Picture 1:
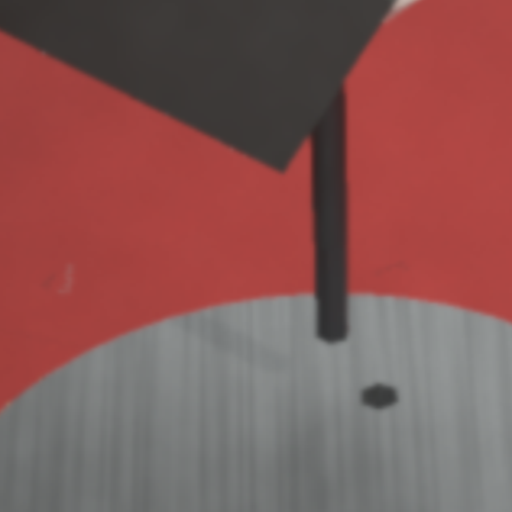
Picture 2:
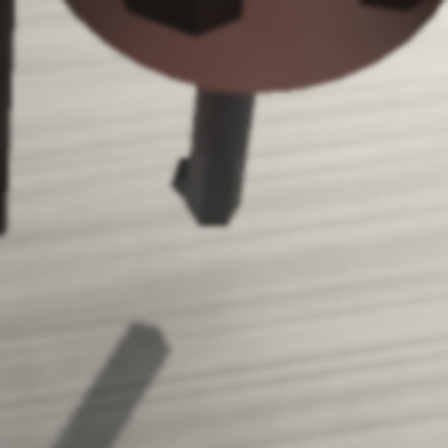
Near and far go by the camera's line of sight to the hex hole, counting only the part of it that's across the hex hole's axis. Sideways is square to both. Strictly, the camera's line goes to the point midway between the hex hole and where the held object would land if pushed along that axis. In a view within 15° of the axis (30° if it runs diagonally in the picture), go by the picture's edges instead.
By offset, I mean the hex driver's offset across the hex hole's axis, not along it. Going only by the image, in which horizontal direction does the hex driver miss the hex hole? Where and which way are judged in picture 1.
Leftward

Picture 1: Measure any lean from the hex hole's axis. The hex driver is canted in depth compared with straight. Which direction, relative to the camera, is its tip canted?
Toward the camera

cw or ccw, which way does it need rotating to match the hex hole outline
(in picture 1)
ccw

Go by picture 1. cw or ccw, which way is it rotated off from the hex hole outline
cw

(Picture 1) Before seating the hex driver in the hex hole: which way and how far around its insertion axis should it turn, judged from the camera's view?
counterclockwise 11°

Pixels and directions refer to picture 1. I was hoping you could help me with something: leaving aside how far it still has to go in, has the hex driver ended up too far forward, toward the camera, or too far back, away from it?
back

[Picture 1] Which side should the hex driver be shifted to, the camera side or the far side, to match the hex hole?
The camera side, 1.2 mm.

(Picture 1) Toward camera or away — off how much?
1.2 mm away from the camera.
